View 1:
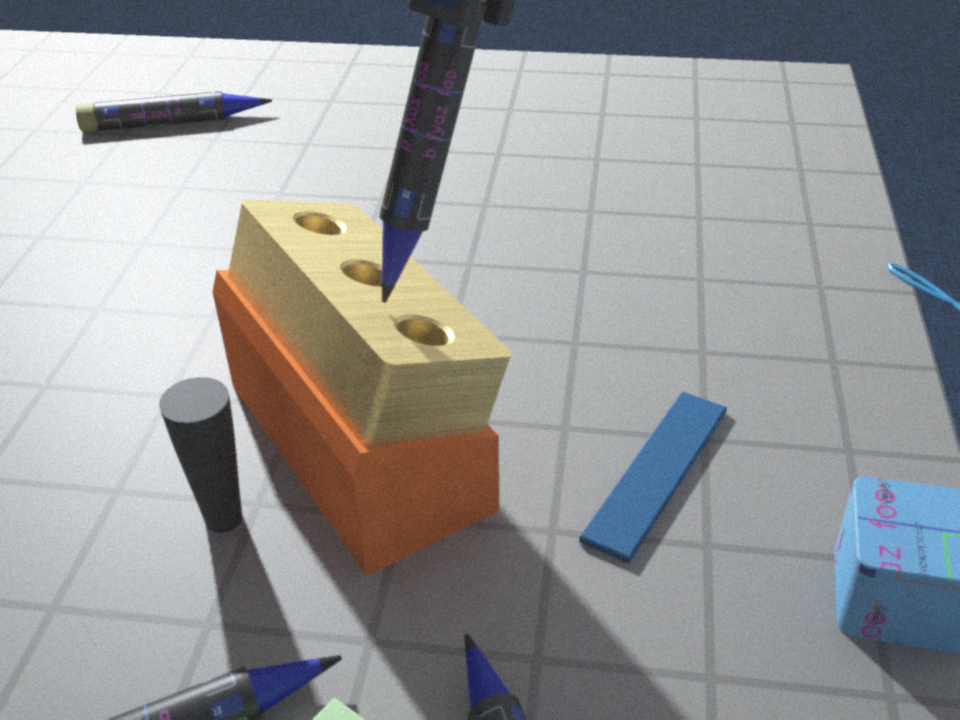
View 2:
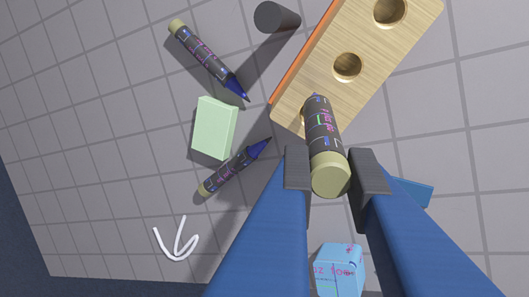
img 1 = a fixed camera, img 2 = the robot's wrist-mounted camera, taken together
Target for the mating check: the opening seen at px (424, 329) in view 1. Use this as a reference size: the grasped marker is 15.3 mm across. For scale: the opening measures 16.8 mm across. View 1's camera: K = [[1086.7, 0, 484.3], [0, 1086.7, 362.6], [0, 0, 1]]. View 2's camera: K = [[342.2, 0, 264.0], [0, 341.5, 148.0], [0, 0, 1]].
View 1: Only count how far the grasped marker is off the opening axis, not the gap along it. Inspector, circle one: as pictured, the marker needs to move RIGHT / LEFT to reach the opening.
Right

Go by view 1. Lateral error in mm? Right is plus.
-14 mm

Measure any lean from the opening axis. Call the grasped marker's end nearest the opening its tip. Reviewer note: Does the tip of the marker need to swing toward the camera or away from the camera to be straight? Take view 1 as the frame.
The tip needs to swing 3° away from the camera.

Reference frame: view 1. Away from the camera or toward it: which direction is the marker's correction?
Toward the camera.
